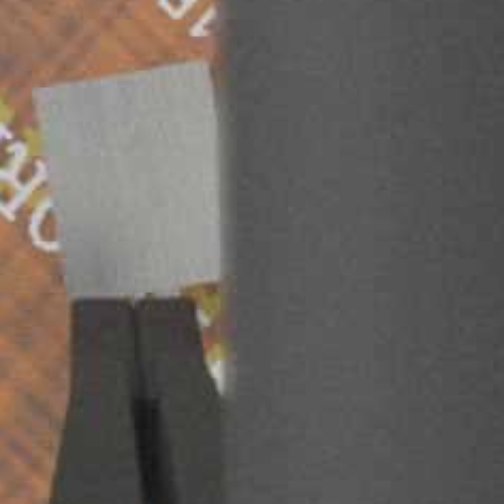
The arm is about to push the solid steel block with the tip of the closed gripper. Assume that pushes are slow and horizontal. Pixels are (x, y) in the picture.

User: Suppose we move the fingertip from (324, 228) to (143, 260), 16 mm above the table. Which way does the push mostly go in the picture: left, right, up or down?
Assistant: left

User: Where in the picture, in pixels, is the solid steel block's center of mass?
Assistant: (134, 180)

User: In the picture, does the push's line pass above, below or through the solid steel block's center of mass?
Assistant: Below it

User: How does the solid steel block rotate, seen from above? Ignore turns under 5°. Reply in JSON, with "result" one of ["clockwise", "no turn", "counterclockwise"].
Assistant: {"result": "clockwise"}
